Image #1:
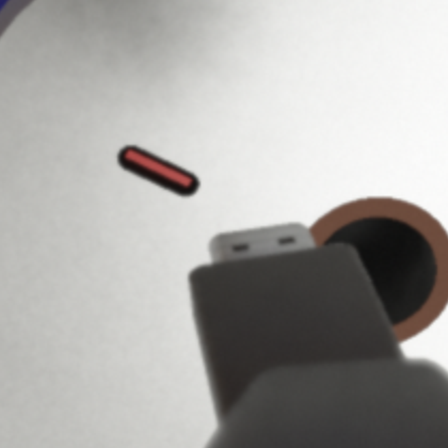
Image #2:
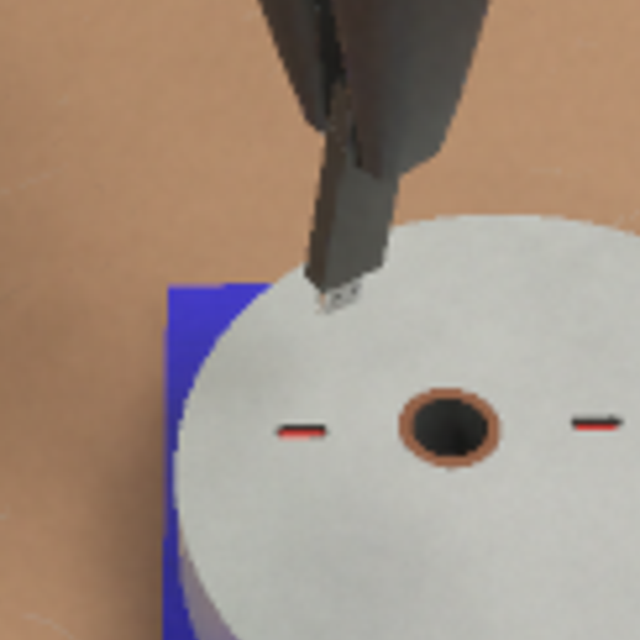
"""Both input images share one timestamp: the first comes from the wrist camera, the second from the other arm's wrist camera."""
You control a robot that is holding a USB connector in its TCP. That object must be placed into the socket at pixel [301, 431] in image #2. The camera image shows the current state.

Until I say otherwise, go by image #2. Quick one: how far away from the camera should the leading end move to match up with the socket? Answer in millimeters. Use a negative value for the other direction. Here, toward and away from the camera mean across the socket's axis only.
-6.9
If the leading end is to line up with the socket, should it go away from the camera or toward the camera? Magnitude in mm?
toward, 6.9 mm
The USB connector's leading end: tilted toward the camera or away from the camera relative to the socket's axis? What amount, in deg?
toward, 1°
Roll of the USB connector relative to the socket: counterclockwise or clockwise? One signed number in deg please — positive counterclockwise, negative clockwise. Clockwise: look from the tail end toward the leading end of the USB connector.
+34
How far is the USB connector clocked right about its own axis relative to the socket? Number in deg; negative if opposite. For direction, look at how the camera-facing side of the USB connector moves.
+34
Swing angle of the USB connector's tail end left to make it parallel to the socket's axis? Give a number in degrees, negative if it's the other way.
+6
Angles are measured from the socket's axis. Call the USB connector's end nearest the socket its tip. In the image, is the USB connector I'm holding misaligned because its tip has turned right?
No
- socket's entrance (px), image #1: (158, 171)
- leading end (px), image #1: (258, 239)
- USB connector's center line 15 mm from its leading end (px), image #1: (291, 334)
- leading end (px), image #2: (338, 304)
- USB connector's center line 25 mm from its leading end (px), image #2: (359, 184)
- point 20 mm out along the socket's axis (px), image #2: (302, 346)
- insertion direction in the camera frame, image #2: [-0.01, 0.78, 0.62]
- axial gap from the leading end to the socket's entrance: 22.5 mm
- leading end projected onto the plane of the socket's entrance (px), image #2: (335, 399)
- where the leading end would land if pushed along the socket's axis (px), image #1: (244, 140)
